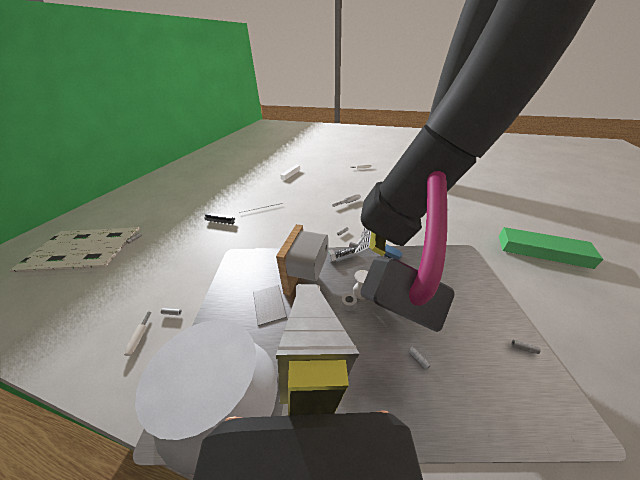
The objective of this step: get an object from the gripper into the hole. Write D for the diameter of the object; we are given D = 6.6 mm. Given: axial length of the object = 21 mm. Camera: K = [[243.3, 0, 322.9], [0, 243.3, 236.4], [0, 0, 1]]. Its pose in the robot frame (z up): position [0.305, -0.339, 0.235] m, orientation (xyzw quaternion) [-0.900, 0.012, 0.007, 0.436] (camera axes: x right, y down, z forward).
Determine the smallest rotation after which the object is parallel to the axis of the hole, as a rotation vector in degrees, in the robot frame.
[-1, -3, 6]
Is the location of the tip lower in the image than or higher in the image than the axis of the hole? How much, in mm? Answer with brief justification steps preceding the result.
Tip at (349, 244), hole at (326, 248)
Gap along the axis ≈ 26.2 mm
Pushed straight in, it lands at (328, 241)
Its miss has a component of 7.8 px toward the top of the picture
Scale that way ≈ 0.82 px/mm
Offset = 7.8 / 0.82 = 9.5 mm
So: Higher, 9.5 mm
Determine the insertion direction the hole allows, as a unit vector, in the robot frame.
[-0.96, 0.29, 0.00]
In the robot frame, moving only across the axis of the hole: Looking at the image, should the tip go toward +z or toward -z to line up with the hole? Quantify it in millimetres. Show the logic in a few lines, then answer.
Move toward the bottom of the picture ≈ 9.5 mm, along [-0.19, -0.63, -0.75]
Move further from the camera ≈ -9.4 mm, along [0.22, 0.72, -0.66]
z: 9.5 × -0.75 + -9.4 × -0.66 = -0.9 mm
So: -z, 0.9 mm
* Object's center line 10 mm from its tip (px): (357, 246)
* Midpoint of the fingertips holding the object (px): (359, 250)
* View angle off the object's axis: 81 degrees
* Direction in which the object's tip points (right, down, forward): [-0.93, -0.26, 0.27]
